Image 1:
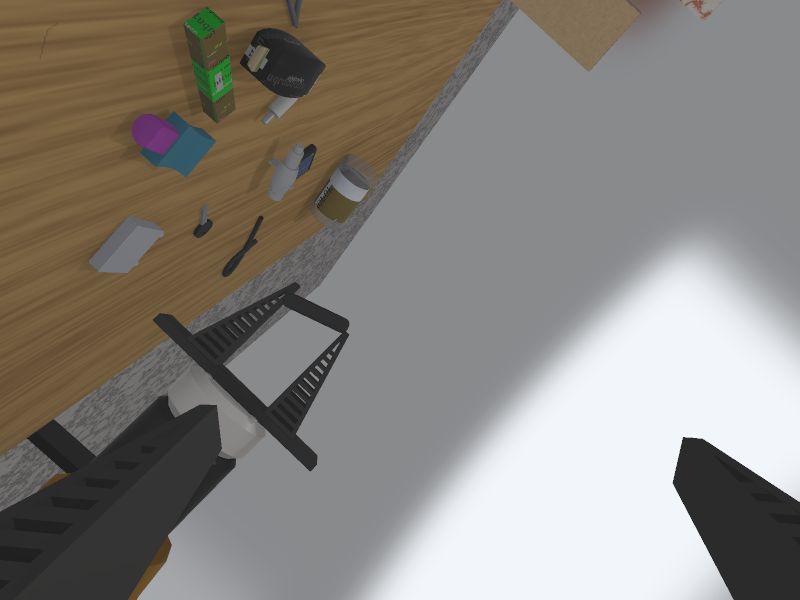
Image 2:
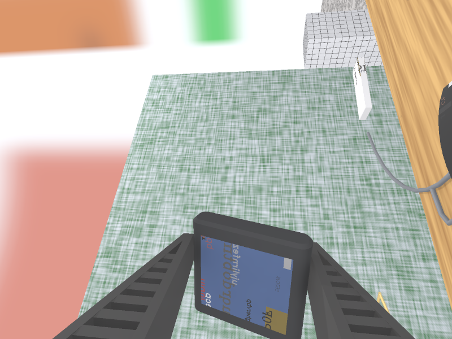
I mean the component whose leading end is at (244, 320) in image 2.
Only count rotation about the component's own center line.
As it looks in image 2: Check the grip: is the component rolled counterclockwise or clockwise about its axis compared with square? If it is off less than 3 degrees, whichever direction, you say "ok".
Clockwise

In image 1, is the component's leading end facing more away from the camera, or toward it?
Toward
